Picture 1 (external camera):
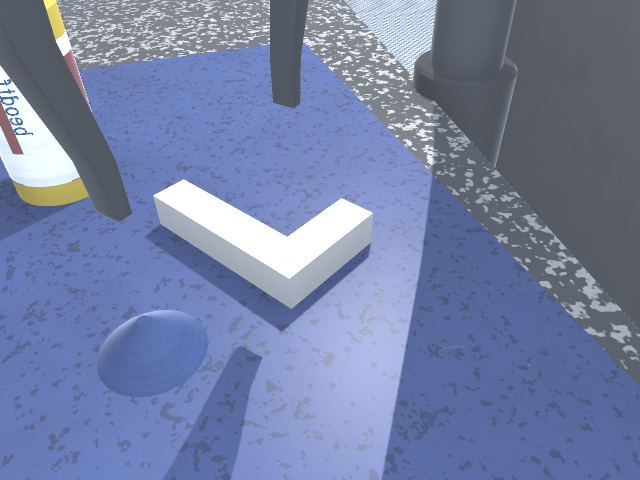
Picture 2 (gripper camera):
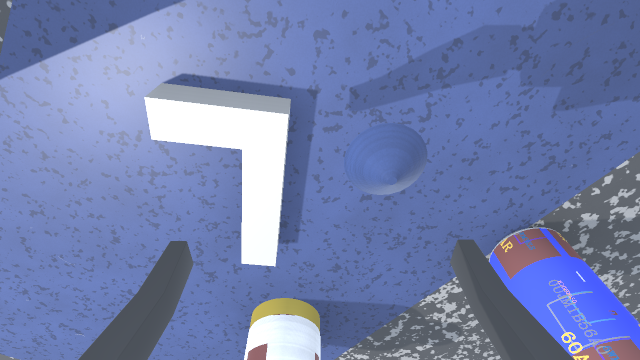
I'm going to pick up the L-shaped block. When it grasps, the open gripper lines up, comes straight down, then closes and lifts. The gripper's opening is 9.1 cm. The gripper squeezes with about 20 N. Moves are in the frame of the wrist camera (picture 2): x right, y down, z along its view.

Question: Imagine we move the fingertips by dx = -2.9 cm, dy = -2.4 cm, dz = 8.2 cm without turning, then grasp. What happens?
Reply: It's held firmly, and lifts cleanly.

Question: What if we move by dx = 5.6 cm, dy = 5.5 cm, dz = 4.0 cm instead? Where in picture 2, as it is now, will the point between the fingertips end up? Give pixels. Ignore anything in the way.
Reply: (441, 350)

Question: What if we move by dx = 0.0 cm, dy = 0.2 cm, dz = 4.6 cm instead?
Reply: (321, 236)

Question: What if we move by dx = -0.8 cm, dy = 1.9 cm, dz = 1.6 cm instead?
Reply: (302, 292)

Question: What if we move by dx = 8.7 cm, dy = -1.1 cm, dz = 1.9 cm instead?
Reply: (538, 215)
